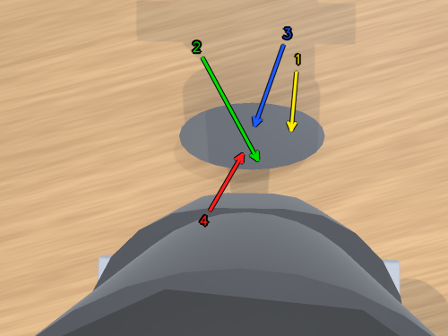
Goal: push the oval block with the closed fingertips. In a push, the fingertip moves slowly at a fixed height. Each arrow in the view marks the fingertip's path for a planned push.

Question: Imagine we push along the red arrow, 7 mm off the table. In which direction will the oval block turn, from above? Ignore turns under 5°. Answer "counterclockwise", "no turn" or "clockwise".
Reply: no turn
